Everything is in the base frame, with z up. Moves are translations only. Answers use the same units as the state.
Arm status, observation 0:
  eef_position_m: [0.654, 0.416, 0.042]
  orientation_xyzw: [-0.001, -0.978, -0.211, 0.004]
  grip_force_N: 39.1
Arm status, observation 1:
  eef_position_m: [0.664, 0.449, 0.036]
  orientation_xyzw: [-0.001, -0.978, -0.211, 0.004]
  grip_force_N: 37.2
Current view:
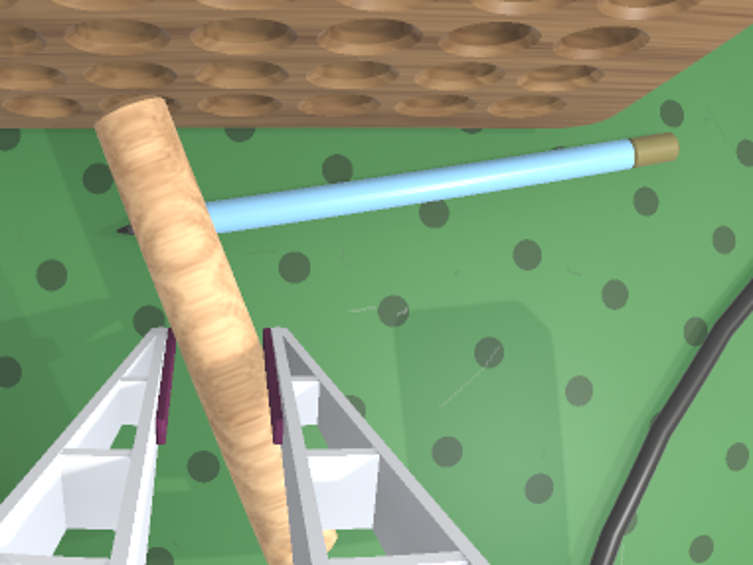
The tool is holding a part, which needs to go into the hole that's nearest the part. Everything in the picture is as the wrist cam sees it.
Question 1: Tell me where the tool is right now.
[0.664, 0.449, 0.036]
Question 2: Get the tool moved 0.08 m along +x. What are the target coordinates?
[0.744, 0.449, 0.036]
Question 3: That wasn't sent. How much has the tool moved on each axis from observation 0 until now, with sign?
[0.010, 0.033, -0.006]
